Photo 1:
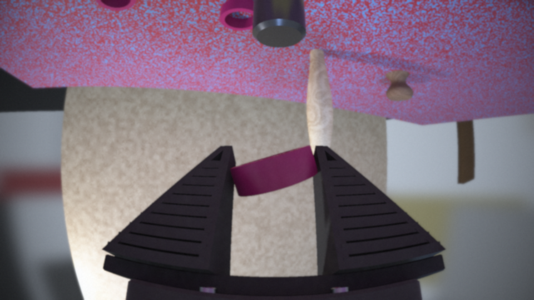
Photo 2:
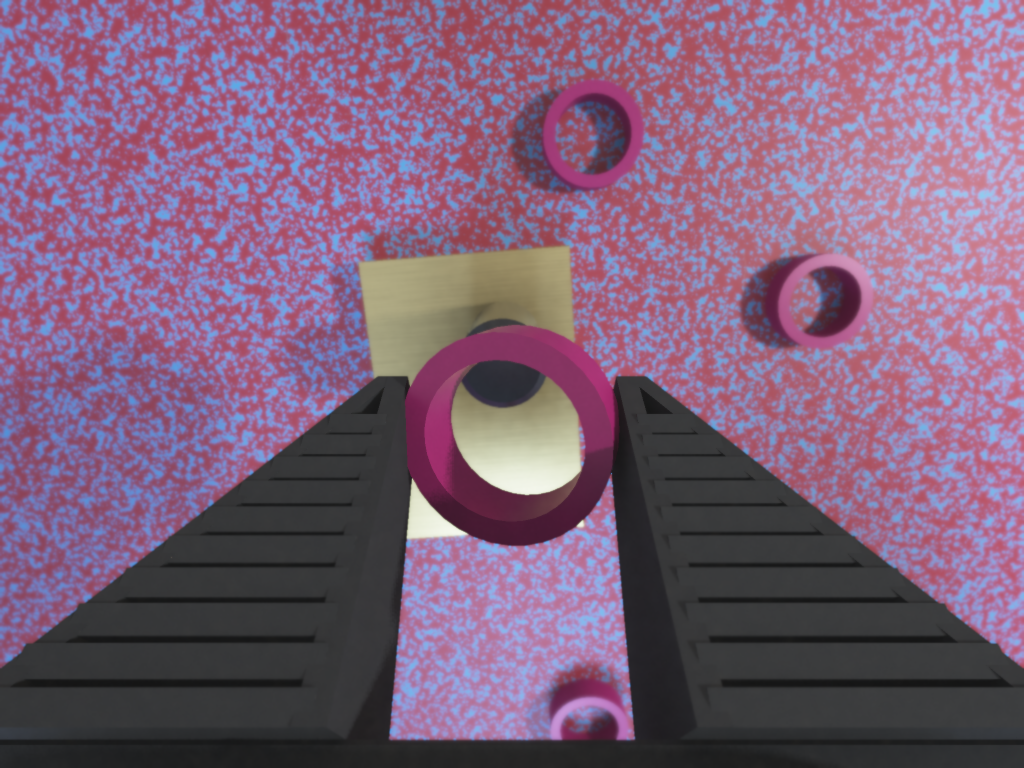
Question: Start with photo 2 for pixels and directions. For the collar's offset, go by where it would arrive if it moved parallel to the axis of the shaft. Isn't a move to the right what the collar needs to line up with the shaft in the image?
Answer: No
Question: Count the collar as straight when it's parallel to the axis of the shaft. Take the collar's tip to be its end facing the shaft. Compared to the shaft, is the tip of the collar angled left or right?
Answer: Right.
